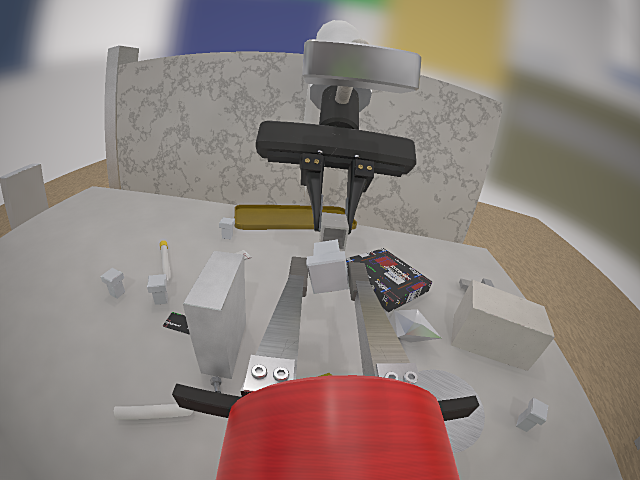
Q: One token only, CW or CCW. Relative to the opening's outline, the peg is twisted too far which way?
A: CCW
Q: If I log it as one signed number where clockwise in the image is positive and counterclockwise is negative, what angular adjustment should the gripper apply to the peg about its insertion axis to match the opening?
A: 16°
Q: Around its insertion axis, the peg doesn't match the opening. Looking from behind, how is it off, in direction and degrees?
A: Counter-clockwise by 16°
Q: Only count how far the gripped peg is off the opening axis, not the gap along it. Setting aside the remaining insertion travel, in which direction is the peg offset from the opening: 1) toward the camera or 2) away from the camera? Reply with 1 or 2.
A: 1
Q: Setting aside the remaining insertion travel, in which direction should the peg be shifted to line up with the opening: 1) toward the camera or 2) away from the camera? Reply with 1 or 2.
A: 2
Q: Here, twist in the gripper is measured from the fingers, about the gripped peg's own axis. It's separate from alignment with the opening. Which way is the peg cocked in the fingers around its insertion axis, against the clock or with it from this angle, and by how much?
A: Against the clock, 16°
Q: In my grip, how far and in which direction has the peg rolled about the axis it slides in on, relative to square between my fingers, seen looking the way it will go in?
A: 16° counterclockwise
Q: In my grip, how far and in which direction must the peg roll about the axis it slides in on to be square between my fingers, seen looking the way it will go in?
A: 16° clockwise
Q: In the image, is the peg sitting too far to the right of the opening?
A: No
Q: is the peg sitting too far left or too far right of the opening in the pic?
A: too far left
